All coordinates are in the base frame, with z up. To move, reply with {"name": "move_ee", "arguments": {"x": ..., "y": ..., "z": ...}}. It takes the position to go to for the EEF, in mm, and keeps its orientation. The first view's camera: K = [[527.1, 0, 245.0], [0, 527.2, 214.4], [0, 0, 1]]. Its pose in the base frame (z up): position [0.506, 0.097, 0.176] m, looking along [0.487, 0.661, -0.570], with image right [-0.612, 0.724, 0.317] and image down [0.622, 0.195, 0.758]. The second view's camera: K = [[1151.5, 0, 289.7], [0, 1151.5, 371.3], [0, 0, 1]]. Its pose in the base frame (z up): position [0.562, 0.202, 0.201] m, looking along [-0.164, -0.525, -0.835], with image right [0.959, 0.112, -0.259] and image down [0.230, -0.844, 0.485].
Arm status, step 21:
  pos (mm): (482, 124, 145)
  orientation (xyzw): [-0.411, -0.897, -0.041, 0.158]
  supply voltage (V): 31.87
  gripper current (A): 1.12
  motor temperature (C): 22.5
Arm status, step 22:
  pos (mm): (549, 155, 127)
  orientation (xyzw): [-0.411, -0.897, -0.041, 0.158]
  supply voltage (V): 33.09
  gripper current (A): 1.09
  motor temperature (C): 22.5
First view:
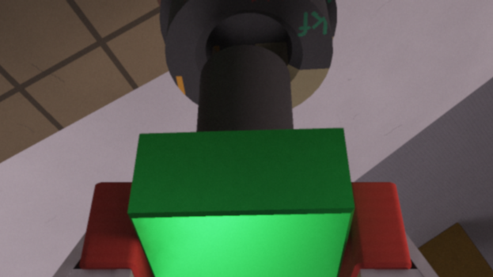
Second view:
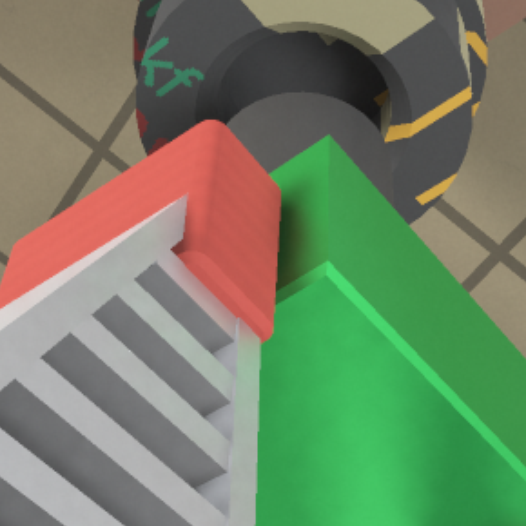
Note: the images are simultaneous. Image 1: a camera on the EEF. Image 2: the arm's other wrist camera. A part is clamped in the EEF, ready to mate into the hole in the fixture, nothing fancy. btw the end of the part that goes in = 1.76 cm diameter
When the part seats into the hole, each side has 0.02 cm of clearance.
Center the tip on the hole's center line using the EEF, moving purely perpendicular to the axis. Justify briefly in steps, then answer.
Now at (549, 155, 127)
Move by (0, 1, 0)
x: 549 + 0 = 549
y: 155 + 1 = 156
z: 127 + 0 = 127
Answer: {"name": "move_ee", "arguments": {"x": 549, "y": 156, "z": 127}}
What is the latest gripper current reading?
1.09 A
